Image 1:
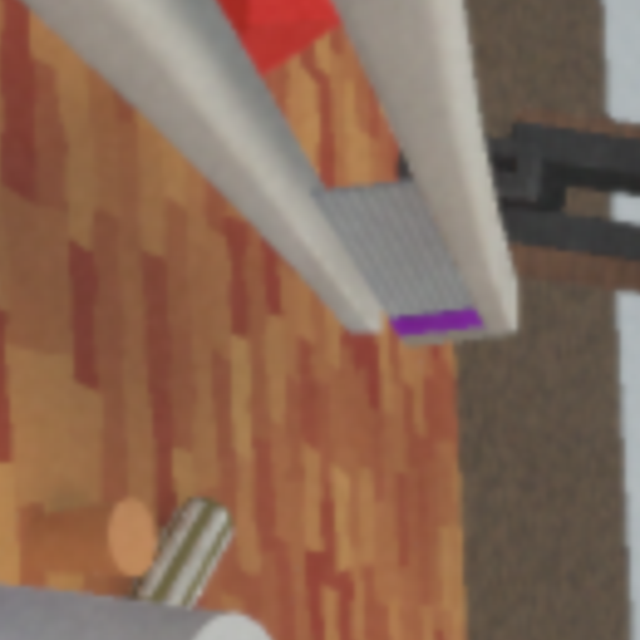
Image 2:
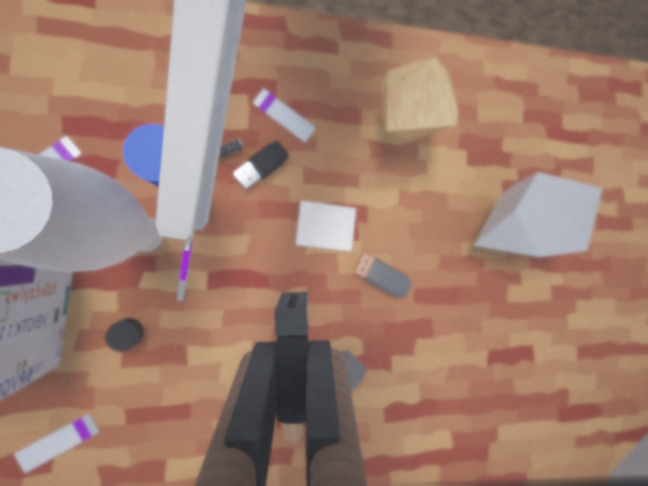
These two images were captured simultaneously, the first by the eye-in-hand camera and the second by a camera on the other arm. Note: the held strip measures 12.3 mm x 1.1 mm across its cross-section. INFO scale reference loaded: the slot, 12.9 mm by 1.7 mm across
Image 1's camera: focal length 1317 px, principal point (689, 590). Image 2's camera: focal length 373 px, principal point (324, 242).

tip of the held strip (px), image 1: (454, 337)
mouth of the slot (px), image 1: (464, 158)
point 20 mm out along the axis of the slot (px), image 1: (419, 106)
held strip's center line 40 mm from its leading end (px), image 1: (380, 195)
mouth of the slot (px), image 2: (292, 300)
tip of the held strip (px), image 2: (182, 291)
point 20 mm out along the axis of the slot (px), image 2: (290, 208)
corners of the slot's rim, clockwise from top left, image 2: (290, 294), (297, 293), (295, 307), (286, 307)
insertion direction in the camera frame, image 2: [0.01, 1.00, 0.07]
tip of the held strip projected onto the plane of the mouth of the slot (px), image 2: (182, 304)
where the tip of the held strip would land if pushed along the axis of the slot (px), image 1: (460, 341)
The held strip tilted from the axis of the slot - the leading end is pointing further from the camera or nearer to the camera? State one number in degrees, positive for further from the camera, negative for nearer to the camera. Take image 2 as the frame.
6
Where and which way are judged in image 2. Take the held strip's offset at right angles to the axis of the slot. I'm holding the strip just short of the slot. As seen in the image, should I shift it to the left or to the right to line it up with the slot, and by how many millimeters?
To the right, 22.9 mm
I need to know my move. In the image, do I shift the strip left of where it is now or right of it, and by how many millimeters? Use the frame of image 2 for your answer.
Right of it, 22.9 mm
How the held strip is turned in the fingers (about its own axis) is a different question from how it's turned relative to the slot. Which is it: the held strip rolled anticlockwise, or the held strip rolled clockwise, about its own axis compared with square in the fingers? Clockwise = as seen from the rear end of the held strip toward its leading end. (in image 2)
anticlockwise
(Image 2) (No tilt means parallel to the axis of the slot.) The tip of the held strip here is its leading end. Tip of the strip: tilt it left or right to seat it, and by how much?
Right by 10°
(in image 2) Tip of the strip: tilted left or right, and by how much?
Left by 10°
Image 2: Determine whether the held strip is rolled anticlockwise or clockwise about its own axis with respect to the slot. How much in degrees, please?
anticlockwise, 15°
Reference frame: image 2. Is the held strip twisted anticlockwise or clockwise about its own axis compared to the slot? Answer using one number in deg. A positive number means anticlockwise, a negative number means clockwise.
15
